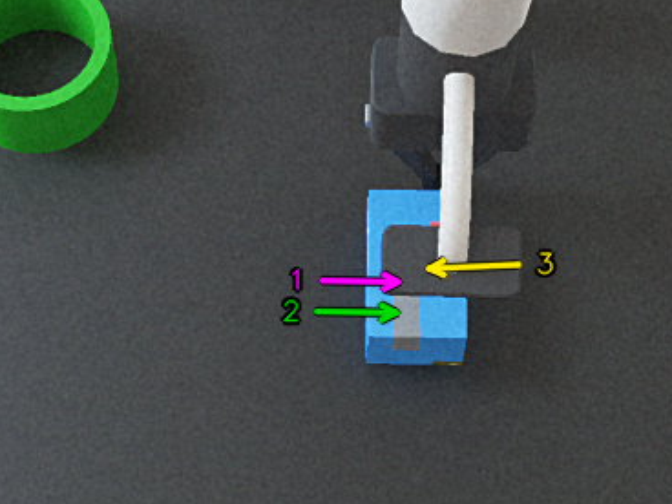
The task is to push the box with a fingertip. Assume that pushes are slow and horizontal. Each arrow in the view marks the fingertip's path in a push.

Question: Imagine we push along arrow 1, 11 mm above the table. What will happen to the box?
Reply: It slides along with almost no turn.
